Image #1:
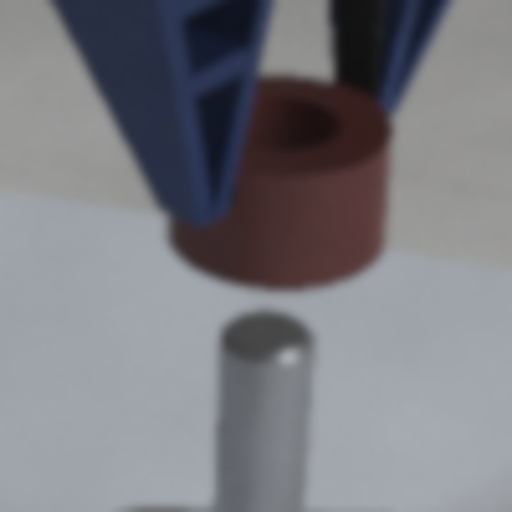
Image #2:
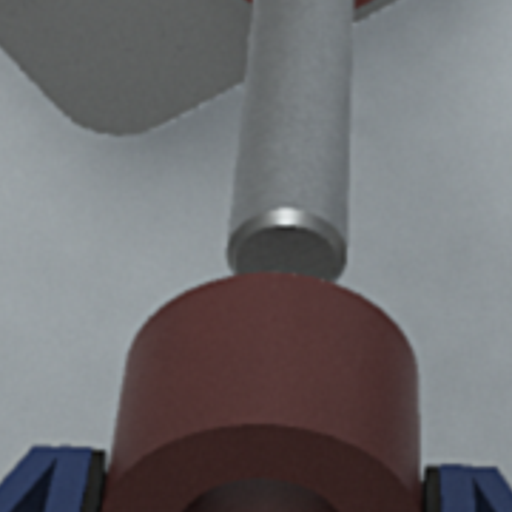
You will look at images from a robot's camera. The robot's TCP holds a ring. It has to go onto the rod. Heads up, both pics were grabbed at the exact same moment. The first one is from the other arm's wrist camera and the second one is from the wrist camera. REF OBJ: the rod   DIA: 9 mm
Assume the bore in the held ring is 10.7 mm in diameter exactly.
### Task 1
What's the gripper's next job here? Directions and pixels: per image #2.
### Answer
It's lined up and straight, so guide it straight on.
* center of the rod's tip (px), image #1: (267, 331)
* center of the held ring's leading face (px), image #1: (276, 236)
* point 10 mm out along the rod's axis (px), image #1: (271, 237)
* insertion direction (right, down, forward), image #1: [0.04, 0.81, 0.59]
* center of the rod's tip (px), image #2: (286, 263)
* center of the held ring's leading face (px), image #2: (272, 377)
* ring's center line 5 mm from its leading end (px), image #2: (267, 443)
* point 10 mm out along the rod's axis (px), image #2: (278, 380)
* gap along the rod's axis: 10 mm
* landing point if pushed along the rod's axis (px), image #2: (280, 260)
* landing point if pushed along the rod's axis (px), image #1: (272, 330)

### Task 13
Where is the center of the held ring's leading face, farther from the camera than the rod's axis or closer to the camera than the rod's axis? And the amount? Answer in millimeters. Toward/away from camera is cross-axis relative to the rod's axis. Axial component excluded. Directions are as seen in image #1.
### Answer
0 mm

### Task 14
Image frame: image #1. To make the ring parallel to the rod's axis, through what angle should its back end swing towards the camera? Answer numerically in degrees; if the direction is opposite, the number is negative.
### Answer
0
